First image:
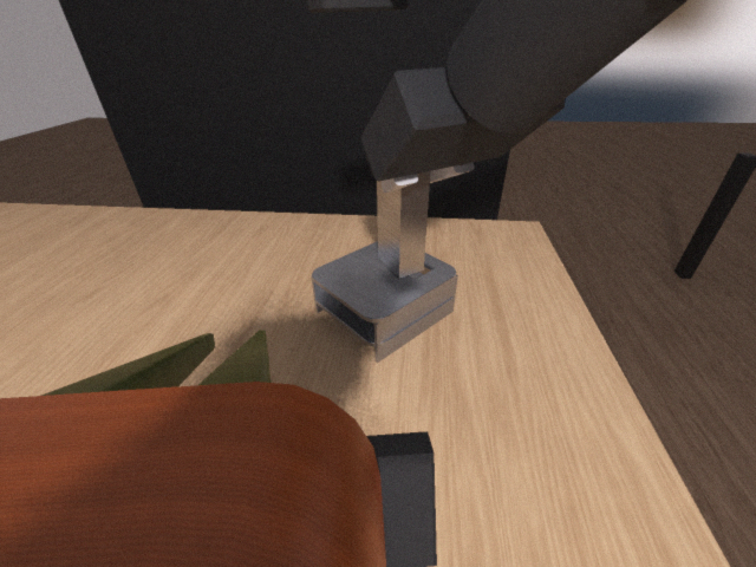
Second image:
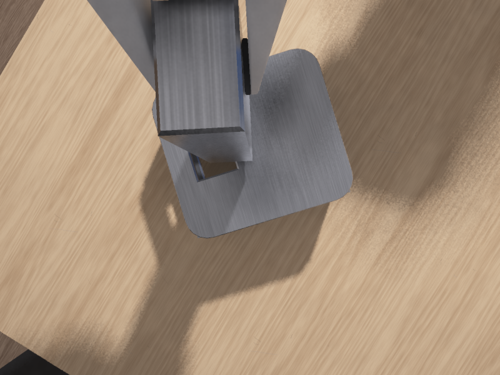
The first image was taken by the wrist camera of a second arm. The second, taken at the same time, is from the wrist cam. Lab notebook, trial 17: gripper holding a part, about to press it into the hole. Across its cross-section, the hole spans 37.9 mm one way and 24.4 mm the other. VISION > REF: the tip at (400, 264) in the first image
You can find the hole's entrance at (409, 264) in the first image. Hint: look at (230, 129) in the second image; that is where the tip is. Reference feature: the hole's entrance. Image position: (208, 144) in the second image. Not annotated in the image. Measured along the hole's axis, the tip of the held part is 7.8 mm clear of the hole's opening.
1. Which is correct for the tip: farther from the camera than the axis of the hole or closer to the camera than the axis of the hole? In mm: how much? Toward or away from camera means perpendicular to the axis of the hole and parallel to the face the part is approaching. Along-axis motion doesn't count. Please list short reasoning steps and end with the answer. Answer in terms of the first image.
The first image: tip at (400, 264), hole at (409, 264)
The second image: tip at (230, 129), hole at (208, 144)
Let g be the gap along the axis, d the offset away from the first image's camera, and s the offset to the right in the first image
s ≈ -8.4 mm
In the first image it looks -0.4 mm out along the axis: 0.85 g + 0.53 d + 0.01 s = -0.4
In the second image it looks -14.5 mm across the axis (down is positive): 0.98 d + 0.2 s = -14.5
Solving: g = 7.8 mm, d = -13.1 mm
Final answer: 13.1 mm closer
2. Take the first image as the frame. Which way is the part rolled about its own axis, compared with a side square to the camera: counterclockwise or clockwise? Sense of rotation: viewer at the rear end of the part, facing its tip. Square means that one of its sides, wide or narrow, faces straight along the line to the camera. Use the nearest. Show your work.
Across its tip, its midline runs from (389, 268) to (410, 261)
Square to the camera, that would run from (387, 264) to (412, 265)
So it's rolled about 31° counterclockwise
Final answer: counterclockwise
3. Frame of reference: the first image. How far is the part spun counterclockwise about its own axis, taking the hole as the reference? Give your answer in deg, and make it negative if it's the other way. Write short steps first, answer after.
Across its tip, its midline runs from (389, 268) to (410, 261)
Matched to the hole, that would run from (391, 269) to (408, 260)
So it's rolled about 14° clockwise
Final answer: -14
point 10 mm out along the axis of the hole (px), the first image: (410, 255)
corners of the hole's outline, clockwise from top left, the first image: (385, 261), (404, 252), (434, 268), (415, 278)
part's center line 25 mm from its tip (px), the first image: (400, 239)
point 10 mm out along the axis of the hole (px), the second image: (205, 141)
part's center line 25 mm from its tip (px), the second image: (225, 119)
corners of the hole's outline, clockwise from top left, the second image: (179, 119), (218, 107), (237, 168), (198, 180)
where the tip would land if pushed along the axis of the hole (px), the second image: (231, 131)
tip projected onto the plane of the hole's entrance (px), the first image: (400, 272)
